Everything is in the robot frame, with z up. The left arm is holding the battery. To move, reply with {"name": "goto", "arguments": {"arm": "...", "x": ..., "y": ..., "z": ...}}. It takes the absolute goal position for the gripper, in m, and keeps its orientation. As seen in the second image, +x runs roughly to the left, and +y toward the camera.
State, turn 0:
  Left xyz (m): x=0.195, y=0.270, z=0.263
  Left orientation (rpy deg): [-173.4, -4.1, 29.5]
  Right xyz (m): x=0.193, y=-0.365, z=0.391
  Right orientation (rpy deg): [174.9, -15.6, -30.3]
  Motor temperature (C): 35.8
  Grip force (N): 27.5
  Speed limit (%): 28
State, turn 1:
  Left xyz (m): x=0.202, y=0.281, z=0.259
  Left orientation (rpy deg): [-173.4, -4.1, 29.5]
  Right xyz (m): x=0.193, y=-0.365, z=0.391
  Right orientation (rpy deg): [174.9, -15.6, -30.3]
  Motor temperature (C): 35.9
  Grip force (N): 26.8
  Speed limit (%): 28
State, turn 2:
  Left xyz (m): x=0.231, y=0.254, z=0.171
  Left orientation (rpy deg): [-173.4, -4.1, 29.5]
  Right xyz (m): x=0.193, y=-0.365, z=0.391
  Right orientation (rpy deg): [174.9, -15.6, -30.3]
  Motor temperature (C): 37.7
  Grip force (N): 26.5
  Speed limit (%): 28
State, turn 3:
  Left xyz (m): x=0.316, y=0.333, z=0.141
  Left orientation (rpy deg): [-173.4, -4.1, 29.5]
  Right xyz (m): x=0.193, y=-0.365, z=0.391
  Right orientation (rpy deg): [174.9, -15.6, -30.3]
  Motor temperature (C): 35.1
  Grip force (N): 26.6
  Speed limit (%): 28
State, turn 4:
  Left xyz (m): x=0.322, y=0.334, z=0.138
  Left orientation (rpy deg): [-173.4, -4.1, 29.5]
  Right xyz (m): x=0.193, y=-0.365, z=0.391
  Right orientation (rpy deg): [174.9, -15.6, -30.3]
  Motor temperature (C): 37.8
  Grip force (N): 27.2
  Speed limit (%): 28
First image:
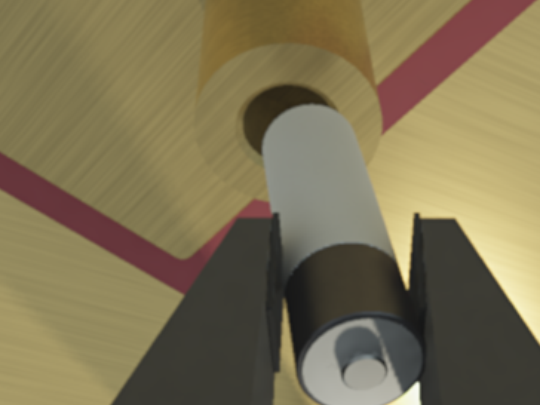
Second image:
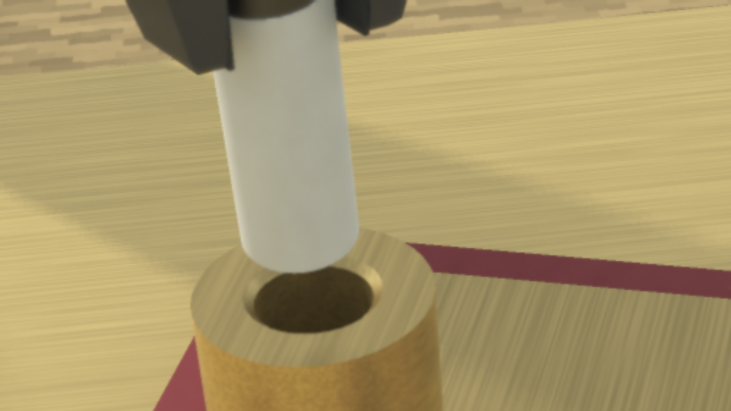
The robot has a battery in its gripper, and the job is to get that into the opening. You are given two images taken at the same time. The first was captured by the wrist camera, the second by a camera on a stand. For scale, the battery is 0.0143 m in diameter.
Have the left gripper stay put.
{"name": "goto", "arguments": {"arm": "left", "x": 0.322, "y": 0.334, "z": 0.138}}
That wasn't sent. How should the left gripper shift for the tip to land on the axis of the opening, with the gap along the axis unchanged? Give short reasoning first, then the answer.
Now at x=0.322, y=0.334, z=0.138
Move by x=0.000, y=-0.006, z=0.000
x: 0.322 + 0.000 = 0.322
y: 0.334 - 0.006 = 0.328
z: 0.138 + 0.000 = 0.138
So: {"name": "goto", "arguments": {"arm": "left", "x": 0.322, "y": 0.328, "z": 0.138}}
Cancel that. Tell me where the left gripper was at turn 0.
x=0.195, y=0.270, z=0.263
